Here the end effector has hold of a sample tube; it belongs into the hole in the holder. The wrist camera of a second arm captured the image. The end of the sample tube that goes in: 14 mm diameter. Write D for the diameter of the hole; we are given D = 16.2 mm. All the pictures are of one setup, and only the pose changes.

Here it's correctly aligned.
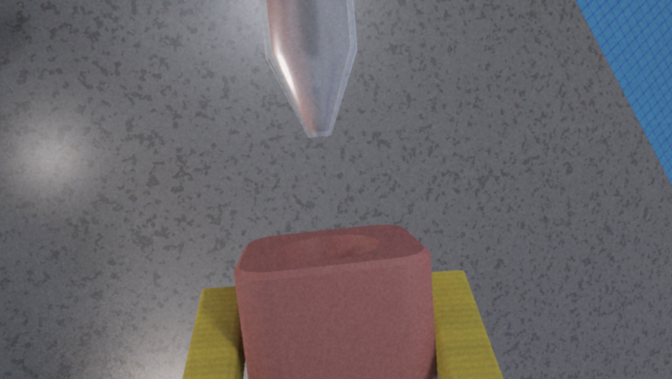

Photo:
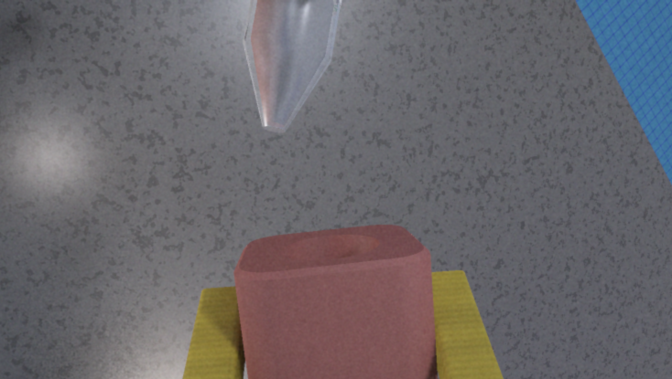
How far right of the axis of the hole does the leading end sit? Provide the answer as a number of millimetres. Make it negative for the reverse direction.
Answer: -7.0
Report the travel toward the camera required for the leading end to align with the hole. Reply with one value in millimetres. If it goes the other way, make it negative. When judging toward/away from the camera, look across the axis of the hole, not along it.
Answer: 0.0
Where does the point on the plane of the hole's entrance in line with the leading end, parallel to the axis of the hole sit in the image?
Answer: (287, 250)
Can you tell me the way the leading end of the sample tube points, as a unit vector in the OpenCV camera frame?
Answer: [-0.16, 0.98, -0.08]

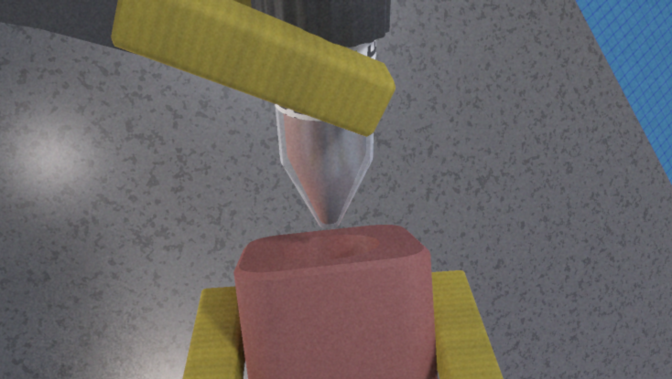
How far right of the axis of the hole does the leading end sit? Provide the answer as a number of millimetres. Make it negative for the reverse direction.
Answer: +0.2
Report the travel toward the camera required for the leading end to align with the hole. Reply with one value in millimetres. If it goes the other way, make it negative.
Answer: +1.8
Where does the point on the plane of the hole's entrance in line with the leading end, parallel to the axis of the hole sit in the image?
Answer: (331, 243)
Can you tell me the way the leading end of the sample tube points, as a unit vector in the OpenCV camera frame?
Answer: [0.01, 0.81, 0.58]

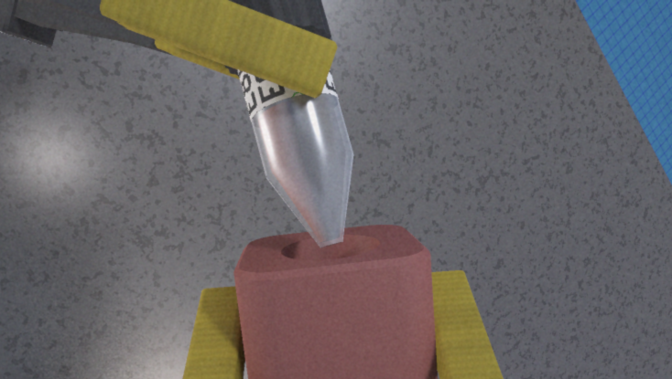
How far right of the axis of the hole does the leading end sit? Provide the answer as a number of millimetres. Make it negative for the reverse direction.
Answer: +0.2
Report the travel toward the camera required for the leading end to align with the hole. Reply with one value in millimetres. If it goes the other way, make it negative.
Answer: -5.5
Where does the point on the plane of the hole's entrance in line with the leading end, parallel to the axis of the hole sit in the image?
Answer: (332, 254)
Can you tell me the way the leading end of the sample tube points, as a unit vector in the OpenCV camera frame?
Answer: [0.27, 0.96, -0.09]

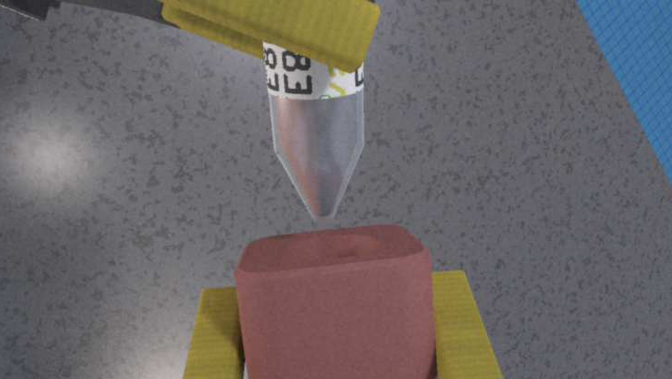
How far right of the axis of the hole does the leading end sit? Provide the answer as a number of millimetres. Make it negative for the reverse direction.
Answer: -0.7
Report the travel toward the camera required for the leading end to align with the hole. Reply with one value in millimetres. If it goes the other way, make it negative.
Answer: +2.6
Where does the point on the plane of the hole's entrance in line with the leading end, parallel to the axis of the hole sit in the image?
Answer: (325, 243)
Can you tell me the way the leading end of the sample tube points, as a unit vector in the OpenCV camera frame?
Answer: [0.03, 0.89, 0.46]

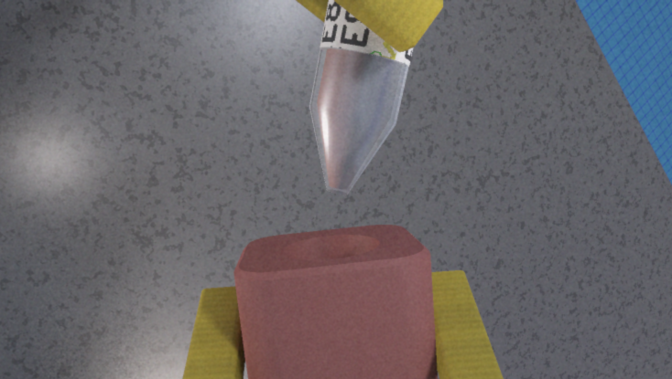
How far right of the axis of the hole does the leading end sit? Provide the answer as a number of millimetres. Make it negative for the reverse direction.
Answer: +1.9
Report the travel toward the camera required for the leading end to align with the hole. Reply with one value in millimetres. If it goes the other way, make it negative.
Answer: +1.8
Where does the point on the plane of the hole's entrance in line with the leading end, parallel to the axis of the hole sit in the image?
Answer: (341, 242)
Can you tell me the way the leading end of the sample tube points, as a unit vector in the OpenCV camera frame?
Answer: [-0.20, 0.96, 0.21]

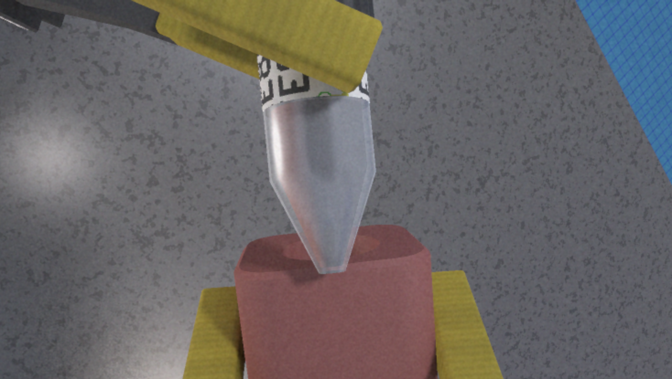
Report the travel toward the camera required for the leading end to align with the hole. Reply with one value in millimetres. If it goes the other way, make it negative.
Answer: -16.2
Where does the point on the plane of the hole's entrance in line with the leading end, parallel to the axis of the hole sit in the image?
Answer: (332, 275)
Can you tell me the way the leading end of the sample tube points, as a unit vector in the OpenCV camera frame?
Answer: [0.10, 1.00, 0.00]

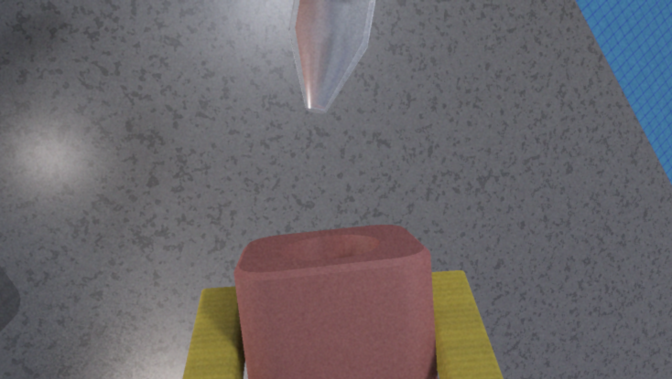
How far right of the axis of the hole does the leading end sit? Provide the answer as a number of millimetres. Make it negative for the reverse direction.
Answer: -0.2
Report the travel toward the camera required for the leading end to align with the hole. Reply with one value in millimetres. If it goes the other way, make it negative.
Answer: +9.2
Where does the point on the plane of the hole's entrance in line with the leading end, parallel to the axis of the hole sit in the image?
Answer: (327, 234)
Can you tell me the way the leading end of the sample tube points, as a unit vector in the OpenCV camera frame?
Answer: [-0.17, 0.99, 0.00]
